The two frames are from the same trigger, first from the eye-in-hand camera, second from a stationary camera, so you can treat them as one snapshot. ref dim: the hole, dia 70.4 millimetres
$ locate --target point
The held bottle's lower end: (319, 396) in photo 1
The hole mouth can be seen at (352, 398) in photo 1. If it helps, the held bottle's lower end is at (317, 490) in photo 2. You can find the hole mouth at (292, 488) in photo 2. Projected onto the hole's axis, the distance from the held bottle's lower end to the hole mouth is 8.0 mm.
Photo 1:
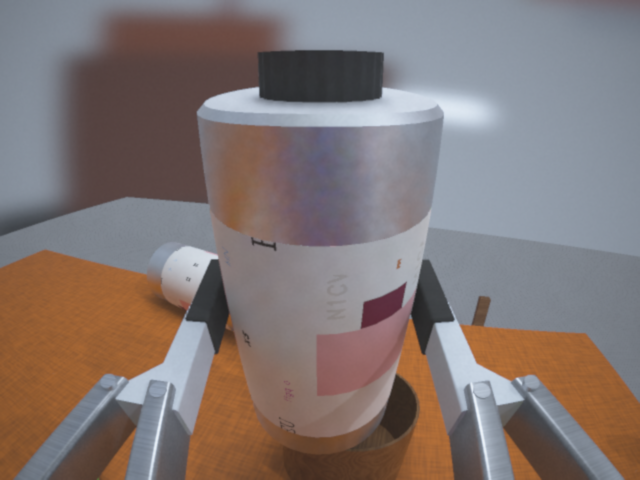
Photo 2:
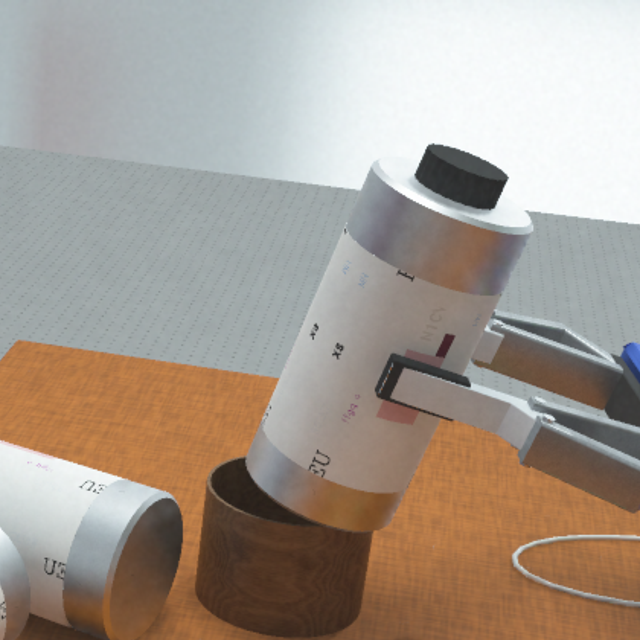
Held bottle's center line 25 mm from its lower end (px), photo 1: (319, 367)
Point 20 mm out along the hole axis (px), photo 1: (356, 370)
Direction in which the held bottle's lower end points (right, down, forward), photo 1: [0.00, 0.85, 0.52]
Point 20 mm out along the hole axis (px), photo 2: (298, 446)
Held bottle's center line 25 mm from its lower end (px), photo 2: (340, 439)
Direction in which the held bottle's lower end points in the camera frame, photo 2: [-0.31, 0.84, 0.44]
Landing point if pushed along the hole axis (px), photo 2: (314, 507)
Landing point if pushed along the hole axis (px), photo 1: (318, 407)
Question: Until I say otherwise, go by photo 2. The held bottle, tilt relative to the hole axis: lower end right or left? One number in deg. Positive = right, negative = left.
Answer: -15
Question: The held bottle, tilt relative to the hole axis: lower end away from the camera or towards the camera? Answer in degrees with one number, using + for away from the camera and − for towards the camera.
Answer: 1
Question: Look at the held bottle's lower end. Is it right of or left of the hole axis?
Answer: Right
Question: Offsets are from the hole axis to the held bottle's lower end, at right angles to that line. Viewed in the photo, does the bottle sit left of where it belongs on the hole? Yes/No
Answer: No
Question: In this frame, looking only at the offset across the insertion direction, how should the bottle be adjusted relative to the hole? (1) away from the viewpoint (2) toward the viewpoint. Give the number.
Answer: 1
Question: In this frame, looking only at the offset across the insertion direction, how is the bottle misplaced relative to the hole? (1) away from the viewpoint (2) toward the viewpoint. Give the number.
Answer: 2
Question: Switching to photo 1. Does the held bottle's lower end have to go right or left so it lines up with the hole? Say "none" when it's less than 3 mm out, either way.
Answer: Right
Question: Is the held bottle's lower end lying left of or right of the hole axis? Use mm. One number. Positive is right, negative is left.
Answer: -17
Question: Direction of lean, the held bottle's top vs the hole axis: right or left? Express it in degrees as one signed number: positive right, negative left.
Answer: -1
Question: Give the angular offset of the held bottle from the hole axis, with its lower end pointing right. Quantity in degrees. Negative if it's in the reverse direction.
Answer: 1
